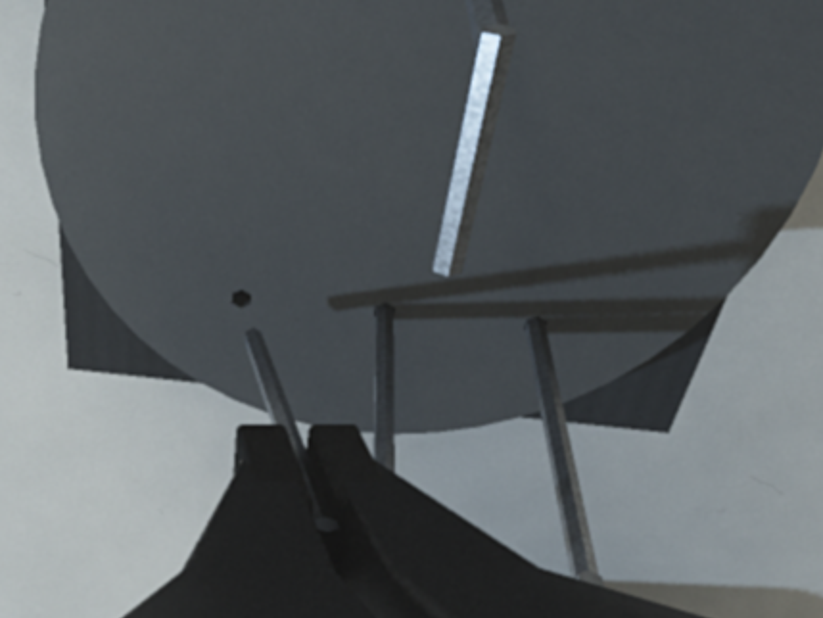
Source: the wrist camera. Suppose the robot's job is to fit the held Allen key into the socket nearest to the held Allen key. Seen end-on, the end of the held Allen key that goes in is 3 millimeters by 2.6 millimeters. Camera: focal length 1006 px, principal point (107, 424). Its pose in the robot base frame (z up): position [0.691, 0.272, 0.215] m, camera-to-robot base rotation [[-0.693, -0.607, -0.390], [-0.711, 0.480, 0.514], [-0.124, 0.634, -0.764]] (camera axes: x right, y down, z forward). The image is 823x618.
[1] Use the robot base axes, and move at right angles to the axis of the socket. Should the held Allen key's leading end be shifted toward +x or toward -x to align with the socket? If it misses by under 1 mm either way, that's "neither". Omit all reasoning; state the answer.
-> +x
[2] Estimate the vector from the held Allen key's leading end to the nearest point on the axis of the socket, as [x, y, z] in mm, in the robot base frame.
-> [2.6, 1.4, -0.2]
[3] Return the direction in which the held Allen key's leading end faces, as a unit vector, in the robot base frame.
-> [-0.08, 0.25, -0.96]
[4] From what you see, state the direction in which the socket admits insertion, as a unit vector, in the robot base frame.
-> [-0.06, -0.06, -1.00]
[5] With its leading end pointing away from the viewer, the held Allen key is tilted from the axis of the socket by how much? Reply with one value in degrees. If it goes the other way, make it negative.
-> +15
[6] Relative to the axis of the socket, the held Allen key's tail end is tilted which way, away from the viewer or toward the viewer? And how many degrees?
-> Toward, 15 degrees
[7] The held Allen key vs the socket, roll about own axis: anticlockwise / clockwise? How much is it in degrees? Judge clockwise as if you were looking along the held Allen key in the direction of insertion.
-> Hard to tell from this view: probably between 19 degrees clockwise and 11 degrees anticlockwise. A closer look or another angle would help.
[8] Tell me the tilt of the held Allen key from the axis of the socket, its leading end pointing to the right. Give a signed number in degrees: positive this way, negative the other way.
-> -11
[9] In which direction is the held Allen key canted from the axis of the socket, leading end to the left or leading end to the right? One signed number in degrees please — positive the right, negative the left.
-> -11
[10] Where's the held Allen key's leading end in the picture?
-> (252, 335)
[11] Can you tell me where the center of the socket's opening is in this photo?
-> (241, 298)
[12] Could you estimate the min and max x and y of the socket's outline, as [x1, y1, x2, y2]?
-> [231, 289, 251, 307]
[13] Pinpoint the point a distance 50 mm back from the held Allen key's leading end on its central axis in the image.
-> (309, 494)
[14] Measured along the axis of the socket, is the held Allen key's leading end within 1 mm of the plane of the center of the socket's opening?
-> No
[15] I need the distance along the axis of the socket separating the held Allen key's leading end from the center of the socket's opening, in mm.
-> 9.1 mm
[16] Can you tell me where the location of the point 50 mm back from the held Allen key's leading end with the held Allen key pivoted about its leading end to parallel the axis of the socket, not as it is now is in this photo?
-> (211, 566)
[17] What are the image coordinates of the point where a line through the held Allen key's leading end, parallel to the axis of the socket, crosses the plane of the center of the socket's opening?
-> (257, 305)
